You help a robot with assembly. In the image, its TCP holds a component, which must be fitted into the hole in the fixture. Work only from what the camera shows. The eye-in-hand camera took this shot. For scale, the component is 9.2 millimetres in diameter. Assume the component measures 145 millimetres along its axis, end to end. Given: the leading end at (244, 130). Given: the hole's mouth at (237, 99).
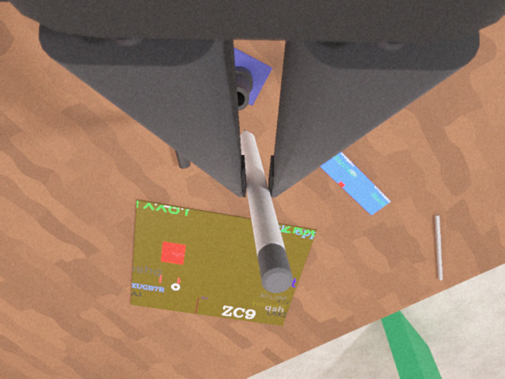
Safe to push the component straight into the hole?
Not yet. Tilt the component's tail end 5° left and 7° away from the camera, pivoting on its leading end. Shift the component 6.7 mm left and 10.3 mm towards the camera. Then guide it straight in.
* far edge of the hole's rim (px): (236, 106)
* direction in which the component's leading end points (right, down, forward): [-0.10, -0.43, 0.90]
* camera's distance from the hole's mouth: 26.8 cm
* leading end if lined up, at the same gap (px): (235, 113)
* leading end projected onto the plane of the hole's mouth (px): (245, 115)
